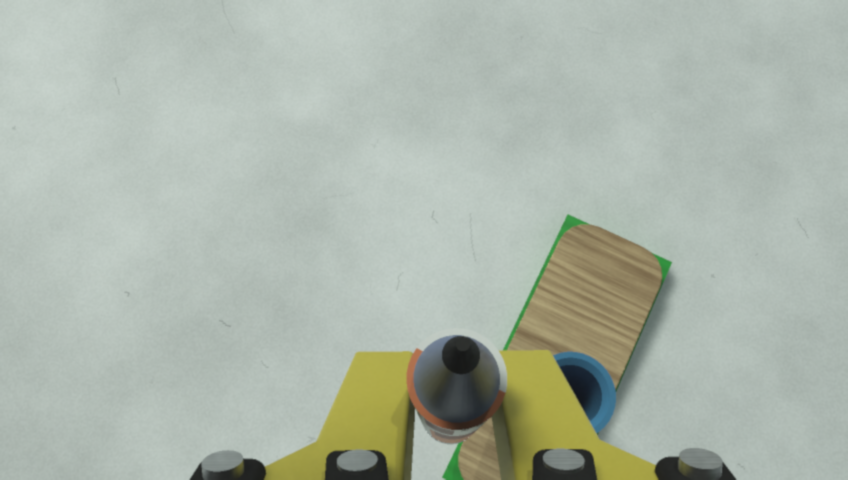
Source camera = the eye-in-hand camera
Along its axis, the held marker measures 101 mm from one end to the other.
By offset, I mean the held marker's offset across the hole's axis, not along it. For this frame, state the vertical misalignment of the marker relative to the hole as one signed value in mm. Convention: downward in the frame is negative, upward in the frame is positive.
-4 mm

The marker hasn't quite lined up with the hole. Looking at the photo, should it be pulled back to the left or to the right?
It should be pulled back to the right.

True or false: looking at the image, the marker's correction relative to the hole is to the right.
True
